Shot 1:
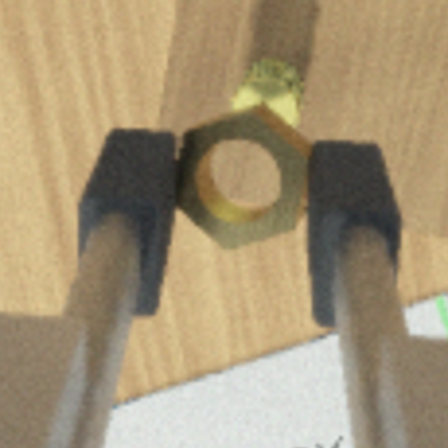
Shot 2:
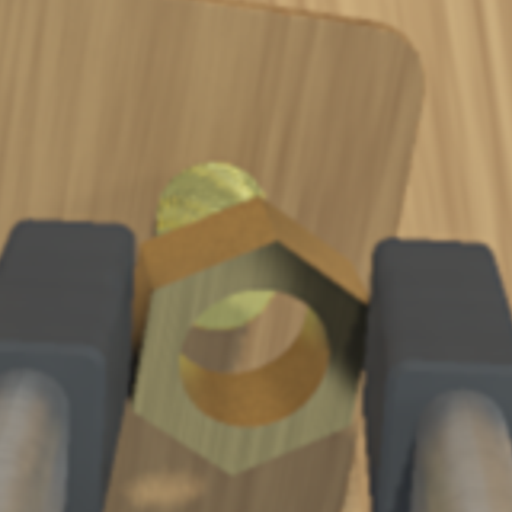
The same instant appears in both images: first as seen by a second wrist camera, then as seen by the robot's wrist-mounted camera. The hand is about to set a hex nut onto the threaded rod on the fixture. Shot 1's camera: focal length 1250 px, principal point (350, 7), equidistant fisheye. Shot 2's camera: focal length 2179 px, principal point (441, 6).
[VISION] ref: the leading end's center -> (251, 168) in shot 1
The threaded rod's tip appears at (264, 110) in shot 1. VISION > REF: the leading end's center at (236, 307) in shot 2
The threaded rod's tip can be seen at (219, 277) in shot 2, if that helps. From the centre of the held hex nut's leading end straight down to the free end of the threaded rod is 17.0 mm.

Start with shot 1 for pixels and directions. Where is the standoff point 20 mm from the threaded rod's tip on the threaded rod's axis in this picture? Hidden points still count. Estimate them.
(252, 143)
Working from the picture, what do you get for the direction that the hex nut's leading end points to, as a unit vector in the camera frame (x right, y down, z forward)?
[0.11, -0.06, 0.99]
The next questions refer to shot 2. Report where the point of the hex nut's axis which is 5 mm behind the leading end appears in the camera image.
(246, 337)
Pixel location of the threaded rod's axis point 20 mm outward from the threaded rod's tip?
(233, 375)
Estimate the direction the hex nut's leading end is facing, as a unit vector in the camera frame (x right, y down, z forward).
[-0.24, -0.30, 0.92]
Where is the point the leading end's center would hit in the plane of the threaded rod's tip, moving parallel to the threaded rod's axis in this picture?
(224, 230)
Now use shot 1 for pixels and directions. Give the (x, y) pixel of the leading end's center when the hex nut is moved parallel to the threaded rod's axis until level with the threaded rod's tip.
(261, 138)
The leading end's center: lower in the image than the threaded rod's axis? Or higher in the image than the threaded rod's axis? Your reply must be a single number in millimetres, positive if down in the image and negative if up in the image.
4.1
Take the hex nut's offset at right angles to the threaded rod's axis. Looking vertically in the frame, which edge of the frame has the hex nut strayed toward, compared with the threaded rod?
The bottom edge
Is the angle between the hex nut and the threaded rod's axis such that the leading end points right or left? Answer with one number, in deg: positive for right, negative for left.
5
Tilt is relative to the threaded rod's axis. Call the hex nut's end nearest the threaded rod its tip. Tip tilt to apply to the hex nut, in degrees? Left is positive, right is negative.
+5°
